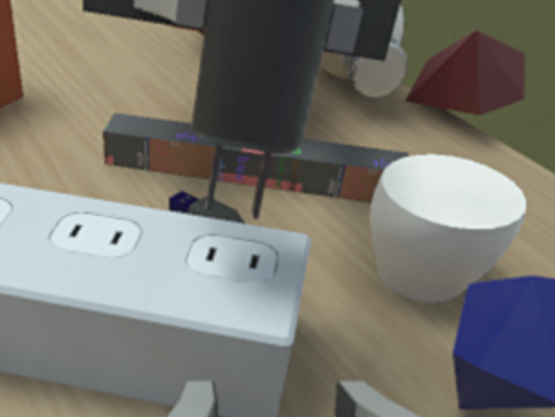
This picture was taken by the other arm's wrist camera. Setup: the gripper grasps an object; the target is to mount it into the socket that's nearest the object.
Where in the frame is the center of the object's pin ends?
[231, 212]
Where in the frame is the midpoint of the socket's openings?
[232, 257]
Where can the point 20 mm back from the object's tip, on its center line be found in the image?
[245, 135]
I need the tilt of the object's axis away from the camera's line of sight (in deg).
74°
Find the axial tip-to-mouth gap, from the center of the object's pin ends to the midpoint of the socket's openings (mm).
16.0 mm
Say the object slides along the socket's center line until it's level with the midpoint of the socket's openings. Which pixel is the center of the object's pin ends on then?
[226, 261]
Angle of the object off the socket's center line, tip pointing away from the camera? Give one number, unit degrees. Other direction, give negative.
-15
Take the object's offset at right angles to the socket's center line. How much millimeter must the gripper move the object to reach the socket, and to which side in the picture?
1.7 mm to the right
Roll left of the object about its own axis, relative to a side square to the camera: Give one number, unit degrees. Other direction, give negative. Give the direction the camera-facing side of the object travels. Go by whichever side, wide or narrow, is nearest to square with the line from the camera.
-5
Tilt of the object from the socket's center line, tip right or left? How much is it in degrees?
Left, 4°
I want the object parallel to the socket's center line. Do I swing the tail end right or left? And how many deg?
Left, 4°
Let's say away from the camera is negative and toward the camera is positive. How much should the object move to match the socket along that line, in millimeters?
-2.0 mm
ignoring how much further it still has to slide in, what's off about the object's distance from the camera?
it's too close
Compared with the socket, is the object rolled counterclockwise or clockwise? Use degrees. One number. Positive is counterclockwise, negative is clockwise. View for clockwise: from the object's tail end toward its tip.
11
